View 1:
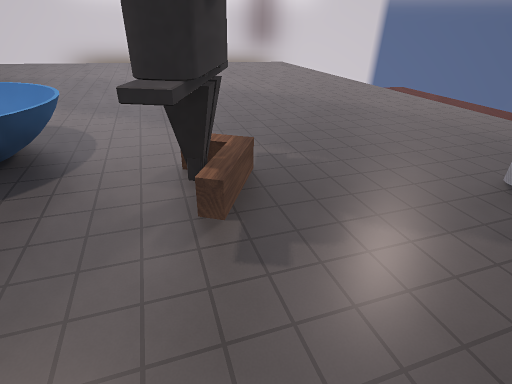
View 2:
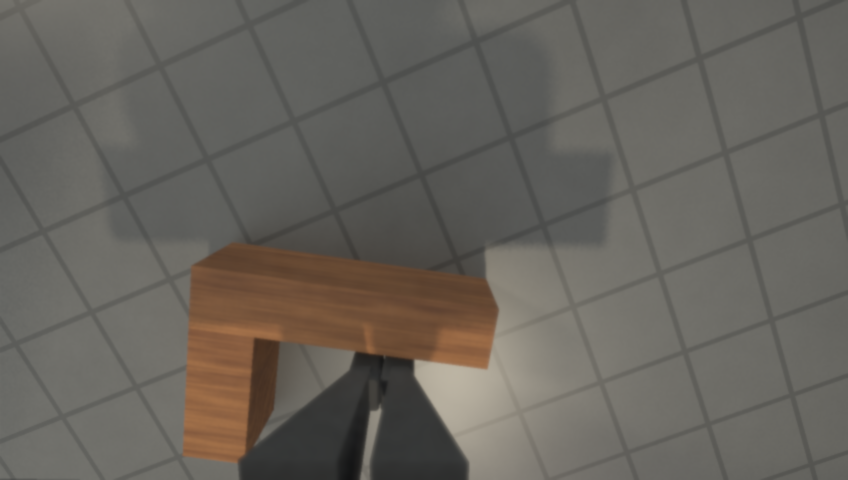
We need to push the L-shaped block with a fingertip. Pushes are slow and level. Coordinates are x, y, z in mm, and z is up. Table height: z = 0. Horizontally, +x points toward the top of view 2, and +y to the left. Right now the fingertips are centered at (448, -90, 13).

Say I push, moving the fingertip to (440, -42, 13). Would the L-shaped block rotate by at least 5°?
Yes.
